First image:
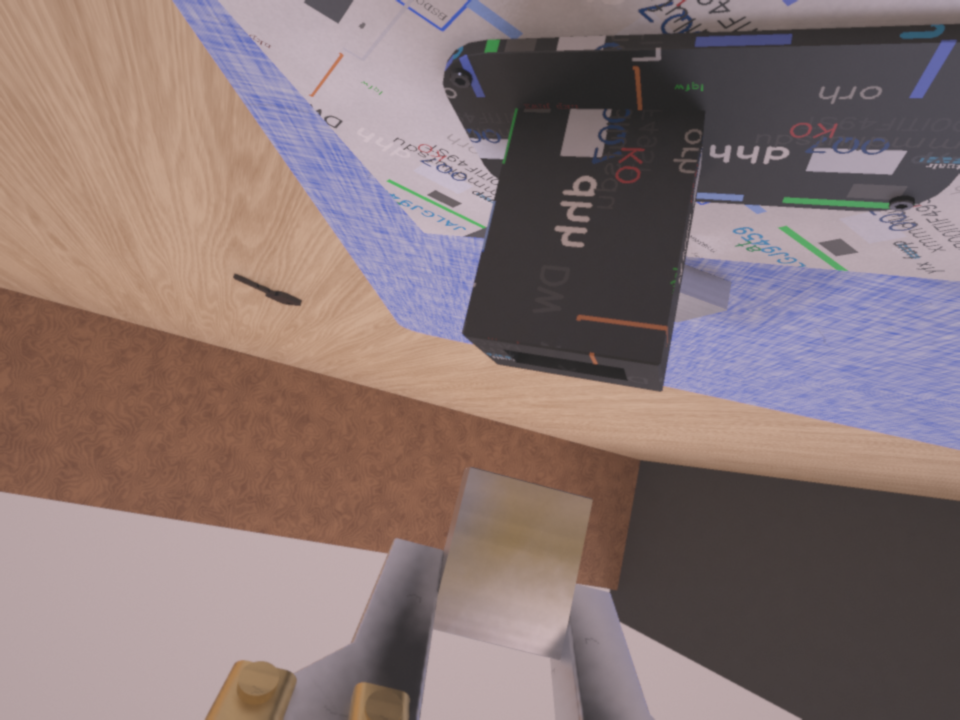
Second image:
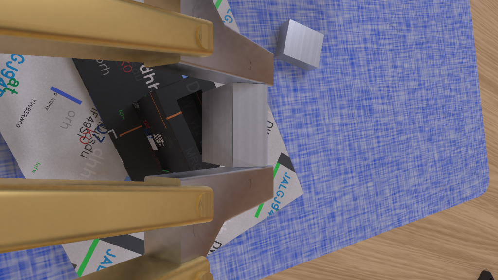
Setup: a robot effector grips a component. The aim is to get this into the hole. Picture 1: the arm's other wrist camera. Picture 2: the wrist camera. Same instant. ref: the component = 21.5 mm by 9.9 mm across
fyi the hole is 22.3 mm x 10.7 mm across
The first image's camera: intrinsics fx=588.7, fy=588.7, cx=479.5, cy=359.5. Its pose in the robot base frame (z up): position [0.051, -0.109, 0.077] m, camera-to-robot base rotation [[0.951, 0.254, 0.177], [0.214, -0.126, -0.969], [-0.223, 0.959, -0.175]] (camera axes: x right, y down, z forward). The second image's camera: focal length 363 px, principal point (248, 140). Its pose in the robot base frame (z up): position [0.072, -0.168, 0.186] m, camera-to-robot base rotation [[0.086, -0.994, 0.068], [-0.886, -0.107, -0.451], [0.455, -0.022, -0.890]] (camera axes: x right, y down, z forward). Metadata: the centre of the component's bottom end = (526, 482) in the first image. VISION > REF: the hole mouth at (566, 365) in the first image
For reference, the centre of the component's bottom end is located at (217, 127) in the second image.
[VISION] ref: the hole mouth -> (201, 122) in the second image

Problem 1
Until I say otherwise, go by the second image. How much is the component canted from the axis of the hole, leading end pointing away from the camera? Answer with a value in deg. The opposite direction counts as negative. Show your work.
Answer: Leading end at (217, 127)
20 mm back along its center line: (241, 125)
If it were straight, that would be at (245, 123)
The difference has a component of 3.8 px toward the camera
At about 3.33 px/mm, that's 3.8 / 3.33 = 1.1 mm
Its rear end leans asin(1.1 / 20) = 3° that way, so its leading end points away from the camera
Answer: +3
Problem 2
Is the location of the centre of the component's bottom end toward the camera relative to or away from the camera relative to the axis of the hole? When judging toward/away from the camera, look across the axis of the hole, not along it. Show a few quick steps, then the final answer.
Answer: The second image: leading end at (217, 127), hole at (201, 122)
The first image: leading end at (526, 482), hole at (566, 365)
Let g be the gap along the axis, d the offset away from the second image's camera, and s the offset downward in the second image
s ≈ 2.8 mm
In the second image it looks 4.6 mm out along the axis: 0.34 g + 0.94 d - 0.03 s = 4.6
In the first image it looks 21.7 mm out along the axis: 0.98 g + 0.2 d - 0.01 s = 21.7
Solving: g = 22.8 mm, d = -3.3 mm
Answer: Toward
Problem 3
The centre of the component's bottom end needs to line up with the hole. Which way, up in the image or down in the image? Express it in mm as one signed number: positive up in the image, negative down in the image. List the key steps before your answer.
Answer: Leading end at (217, 127), hole at (201, 122)
Gap along the axis ≈ 22.8 mm
Pushed straight in, it lands at (194, 130)
Its miss has a component of 7.4 px down in the image
Scale that way ≈ 2.66 px/mm
Offset = 7.4 / 2.66 = 2.8 mm
Answer: +2.8
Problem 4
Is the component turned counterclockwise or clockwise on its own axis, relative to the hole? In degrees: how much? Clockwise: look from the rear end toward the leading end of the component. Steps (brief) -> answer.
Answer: Across its leading end, its midline runs from (217, 93) to (217, 161)
Matched to the hole, that would run from (203, 96) to (230, 157)
So it's rolled about 24° clockwise
Answer: Clockwise, 24 degrees
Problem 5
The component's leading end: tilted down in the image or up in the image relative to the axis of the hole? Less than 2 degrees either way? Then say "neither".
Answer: neither
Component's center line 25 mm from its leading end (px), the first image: (492, 631)
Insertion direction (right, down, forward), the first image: [0.22, -0.96, 0.17]
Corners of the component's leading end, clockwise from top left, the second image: (202, 93), (231, 94), (231, 160), (202, 161)
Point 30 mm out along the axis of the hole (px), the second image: (234, 115)
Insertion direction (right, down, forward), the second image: [-0.46, 0.02, 0.89]
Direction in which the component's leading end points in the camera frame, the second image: [-0.41, -0.01, 0.91]
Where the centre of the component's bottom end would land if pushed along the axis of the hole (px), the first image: (552, 358)
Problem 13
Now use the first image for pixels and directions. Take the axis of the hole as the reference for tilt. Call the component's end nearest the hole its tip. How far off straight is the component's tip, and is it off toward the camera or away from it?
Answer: 3°, away from the camera
